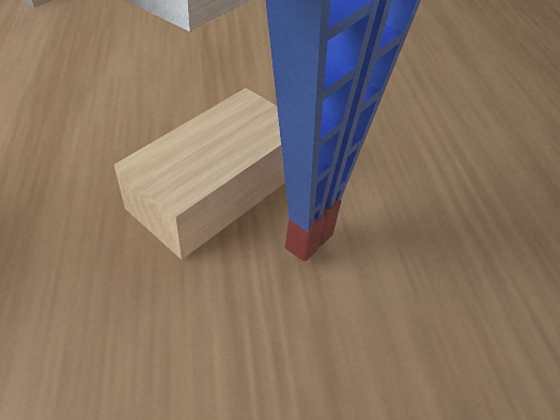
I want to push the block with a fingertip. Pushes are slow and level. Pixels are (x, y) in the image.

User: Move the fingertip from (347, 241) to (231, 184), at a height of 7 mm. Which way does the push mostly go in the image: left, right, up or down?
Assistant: left

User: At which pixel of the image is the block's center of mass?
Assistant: (216, 167)

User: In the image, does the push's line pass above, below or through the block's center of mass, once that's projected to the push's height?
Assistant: Through it

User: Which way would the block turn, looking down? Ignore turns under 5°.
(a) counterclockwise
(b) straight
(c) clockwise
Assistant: b
